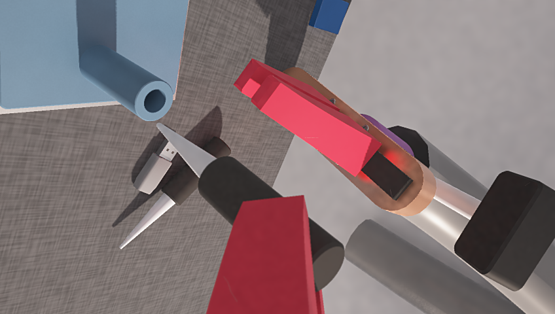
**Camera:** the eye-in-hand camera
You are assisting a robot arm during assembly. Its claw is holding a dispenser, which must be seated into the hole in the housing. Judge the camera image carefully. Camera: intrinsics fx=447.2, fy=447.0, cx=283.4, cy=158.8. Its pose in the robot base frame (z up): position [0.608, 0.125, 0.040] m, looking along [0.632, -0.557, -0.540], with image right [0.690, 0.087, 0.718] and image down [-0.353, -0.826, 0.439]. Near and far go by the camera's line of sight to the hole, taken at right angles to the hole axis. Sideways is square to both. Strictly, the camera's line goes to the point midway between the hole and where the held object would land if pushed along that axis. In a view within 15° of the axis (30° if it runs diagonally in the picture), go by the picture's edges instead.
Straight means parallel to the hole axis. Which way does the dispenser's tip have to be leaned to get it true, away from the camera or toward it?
Toward

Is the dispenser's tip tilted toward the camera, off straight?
No.

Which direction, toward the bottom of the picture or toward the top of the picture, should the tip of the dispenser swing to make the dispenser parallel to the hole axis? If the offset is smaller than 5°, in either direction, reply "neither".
neither

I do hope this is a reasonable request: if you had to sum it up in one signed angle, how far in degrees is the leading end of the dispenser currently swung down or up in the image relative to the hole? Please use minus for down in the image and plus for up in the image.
+4°

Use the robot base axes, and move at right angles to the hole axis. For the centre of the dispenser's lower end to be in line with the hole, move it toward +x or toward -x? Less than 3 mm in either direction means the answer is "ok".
+x

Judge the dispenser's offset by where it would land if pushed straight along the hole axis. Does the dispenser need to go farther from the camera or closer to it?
Farther from the camera, by 5 mm.

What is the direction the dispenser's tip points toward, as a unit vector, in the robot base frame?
[0.11, -0.03, -0.99]

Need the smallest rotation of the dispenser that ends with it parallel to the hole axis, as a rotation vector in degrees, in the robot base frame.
[2, 6, 0]

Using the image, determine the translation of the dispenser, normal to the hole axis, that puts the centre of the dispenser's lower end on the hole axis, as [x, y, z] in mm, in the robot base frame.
[9.1, 1.7, 0.0]
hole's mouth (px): (155, 101)
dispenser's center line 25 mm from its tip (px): (188, 150)
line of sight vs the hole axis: 40°
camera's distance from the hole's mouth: 21.5 cm
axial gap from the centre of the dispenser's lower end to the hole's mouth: 17 mm
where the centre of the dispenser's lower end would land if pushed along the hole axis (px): (137, 110)
